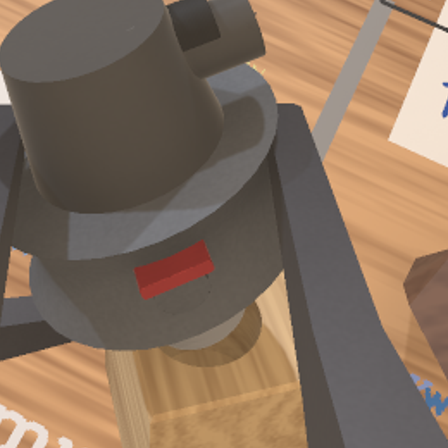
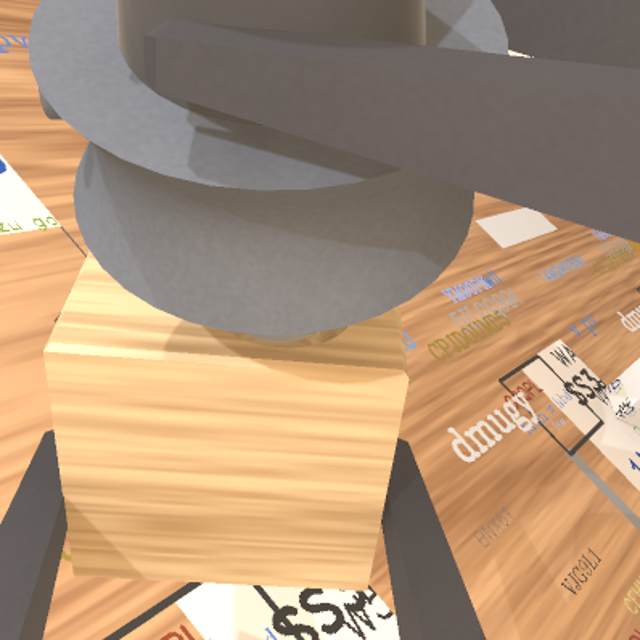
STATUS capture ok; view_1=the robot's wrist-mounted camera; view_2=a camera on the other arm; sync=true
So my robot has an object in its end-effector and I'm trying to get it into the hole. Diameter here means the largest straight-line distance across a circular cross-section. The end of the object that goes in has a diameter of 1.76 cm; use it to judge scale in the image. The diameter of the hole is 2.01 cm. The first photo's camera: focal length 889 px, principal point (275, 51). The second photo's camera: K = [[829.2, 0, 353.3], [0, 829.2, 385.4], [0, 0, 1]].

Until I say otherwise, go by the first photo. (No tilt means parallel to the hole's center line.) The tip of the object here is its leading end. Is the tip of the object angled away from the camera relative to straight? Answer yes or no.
yes
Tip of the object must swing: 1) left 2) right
1
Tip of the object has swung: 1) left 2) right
2
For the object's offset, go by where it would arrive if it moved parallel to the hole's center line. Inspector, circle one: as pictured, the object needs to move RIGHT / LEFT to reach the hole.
Right
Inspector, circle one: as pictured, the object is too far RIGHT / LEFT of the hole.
Left
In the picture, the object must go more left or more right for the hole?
More right
